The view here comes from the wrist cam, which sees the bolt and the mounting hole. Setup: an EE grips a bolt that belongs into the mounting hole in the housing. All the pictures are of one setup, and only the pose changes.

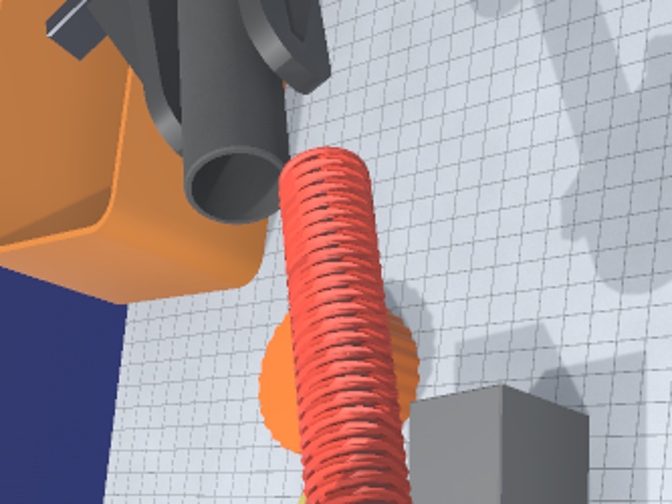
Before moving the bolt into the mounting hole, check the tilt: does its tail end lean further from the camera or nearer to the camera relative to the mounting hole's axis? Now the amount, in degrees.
0°
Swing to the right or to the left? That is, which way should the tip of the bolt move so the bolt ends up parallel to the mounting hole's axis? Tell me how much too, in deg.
0°

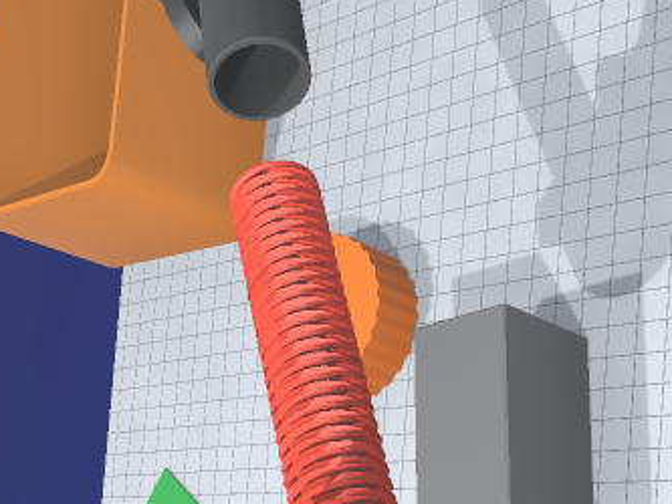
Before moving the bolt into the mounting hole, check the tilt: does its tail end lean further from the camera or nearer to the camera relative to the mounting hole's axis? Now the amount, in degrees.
nearer, 1°
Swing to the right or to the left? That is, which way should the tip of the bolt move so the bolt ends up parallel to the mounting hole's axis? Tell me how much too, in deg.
right, 4°

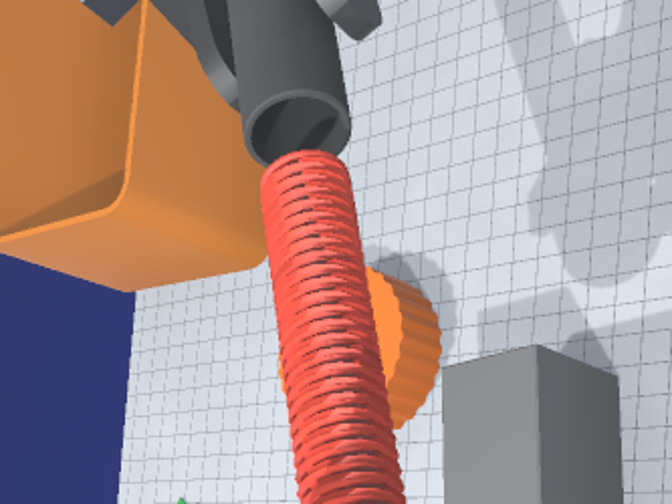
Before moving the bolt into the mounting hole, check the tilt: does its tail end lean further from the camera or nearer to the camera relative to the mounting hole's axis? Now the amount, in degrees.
0°
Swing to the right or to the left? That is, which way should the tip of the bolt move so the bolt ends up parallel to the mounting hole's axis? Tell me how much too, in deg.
0°

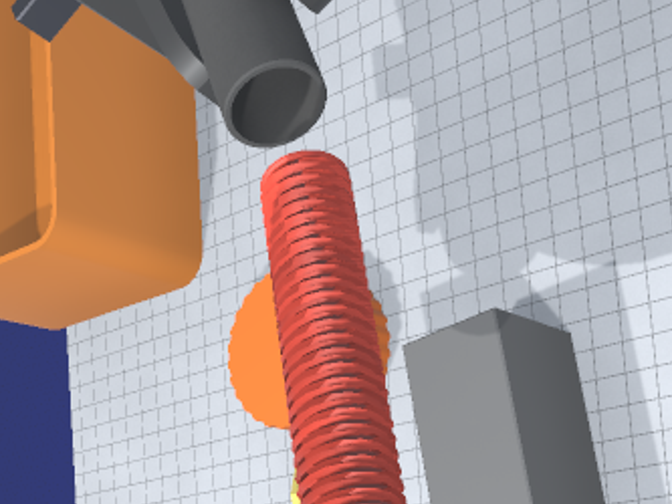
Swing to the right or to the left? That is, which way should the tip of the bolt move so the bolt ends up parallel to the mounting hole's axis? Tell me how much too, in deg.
left, 9°

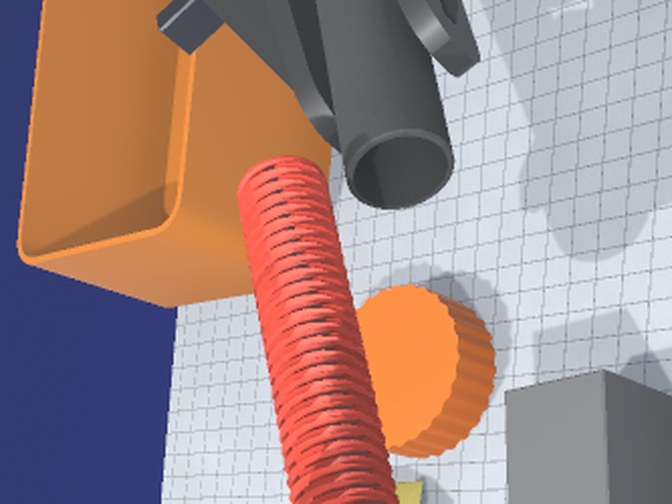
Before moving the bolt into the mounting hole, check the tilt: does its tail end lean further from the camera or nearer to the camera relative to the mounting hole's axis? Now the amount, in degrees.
0°
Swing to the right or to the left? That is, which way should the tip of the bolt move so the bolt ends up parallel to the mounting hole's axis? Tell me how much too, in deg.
right, 3°

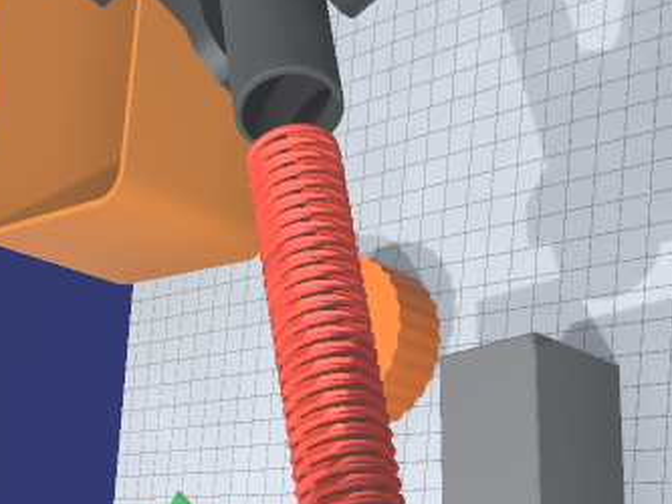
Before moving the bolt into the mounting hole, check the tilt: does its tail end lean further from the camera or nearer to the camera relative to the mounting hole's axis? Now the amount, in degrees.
further, 5°
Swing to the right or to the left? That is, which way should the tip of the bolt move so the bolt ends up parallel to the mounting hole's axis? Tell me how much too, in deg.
right, 1°

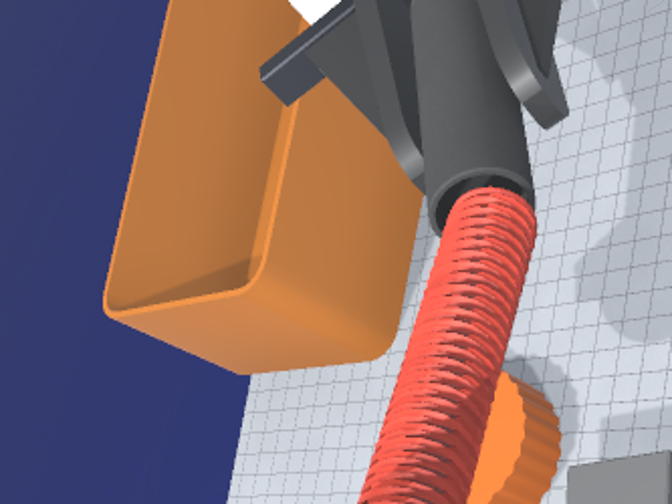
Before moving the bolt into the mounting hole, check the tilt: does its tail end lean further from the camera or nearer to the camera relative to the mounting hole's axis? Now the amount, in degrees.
nearer, 5°
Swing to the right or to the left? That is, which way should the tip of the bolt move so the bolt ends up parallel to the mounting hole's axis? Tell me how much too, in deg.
left, 15°

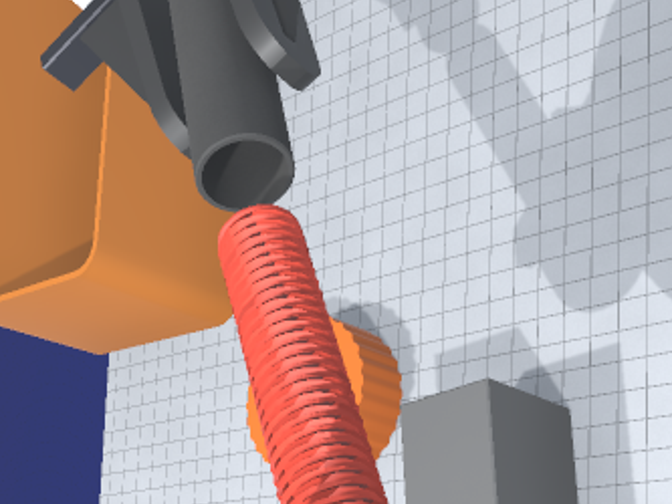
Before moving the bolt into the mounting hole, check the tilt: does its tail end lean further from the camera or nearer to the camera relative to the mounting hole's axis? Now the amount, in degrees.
nearer, 5°
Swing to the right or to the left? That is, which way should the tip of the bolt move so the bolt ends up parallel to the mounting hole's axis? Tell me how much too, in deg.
right, 4°
